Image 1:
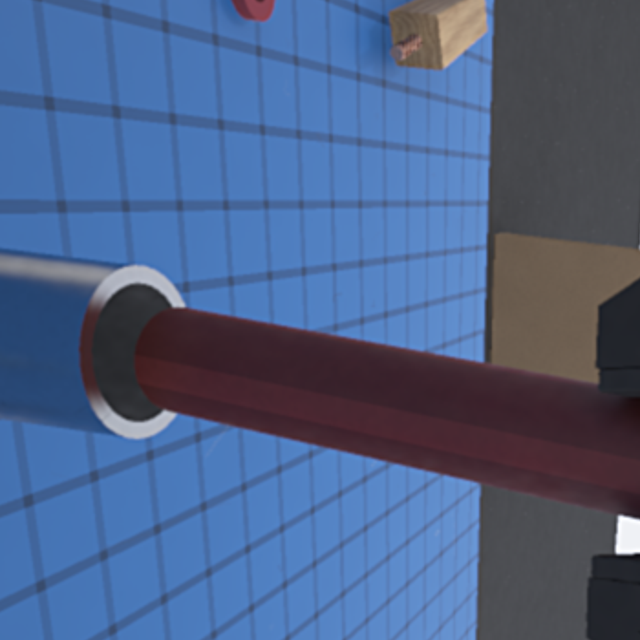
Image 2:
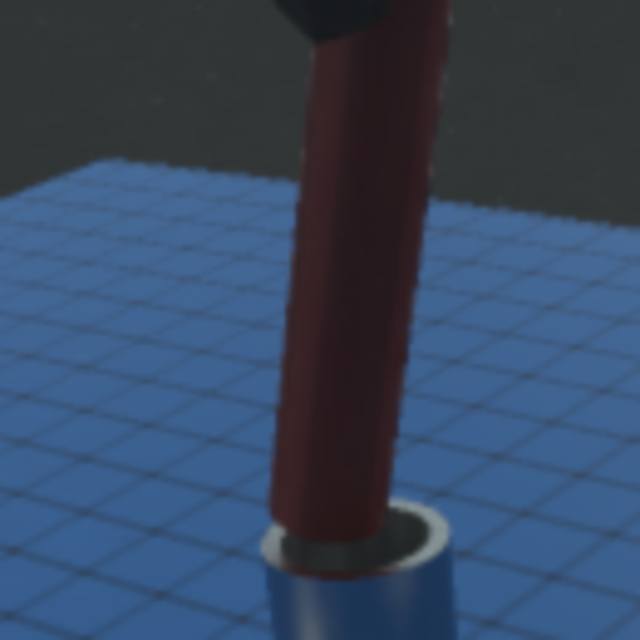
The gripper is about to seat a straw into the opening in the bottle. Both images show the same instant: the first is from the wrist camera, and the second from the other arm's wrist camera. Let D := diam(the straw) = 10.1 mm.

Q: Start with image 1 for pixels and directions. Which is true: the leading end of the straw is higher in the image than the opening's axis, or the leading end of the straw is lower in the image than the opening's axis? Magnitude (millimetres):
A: 0.1 mm lower
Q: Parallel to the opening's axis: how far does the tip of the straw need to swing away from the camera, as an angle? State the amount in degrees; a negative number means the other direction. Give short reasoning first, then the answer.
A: If it were straight, the straw would be seen about 56° from end-on
It's seen about 42° from end-on
Its rear end leans 56 - 42 = 14° toward the camera, so its tip points away from the camera
Answer: -14
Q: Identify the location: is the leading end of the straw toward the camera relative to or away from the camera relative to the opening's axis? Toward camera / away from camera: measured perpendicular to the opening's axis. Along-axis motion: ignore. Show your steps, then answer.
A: Image 1: tip at (180, 360), opening at (141, 353)
Image 2: tip at (327, 509), opening at (355, 537)
Let g be the gap along the axis, d the offset away from image 1's camera, and s the offset downward in image 1
s ≈ 0.1 mm
In image 1 it looks 3.3 mm out along the axis: 0.81 g + 0.58 d = 3.3
In image 2 it looks -2.1 mm across the axis (right is positive): -0.58 d + 0.81 s = -2.1
Solving: g = 1.4 mm, d = 3.8 mm
Answer: Away
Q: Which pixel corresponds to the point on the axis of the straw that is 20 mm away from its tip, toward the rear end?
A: (350, 395)
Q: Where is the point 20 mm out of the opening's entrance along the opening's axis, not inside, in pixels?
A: (348, 381)
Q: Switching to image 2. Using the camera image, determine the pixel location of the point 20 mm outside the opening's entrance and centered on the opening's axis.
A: (332, 310)
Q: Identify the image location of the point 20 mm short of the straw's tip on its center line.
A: (351, 300)
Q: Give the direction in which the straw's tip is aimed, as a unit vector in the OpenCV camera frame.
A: [-0.10, 0.79, 0.60]
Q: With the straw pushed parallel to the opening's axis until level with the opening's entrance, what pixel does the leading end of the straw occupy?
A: (329, 524)
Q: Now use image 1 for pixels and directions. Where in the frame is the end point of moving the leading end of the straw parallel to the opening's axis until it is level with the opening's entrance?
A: (167, 358)
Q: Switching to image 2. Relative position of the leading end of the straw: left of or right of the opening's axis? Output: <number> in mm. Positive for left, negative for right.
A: 2.1
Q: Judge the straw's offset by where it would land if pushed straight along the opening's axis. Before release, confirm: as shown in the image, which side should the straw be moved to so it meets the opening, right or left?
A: Right
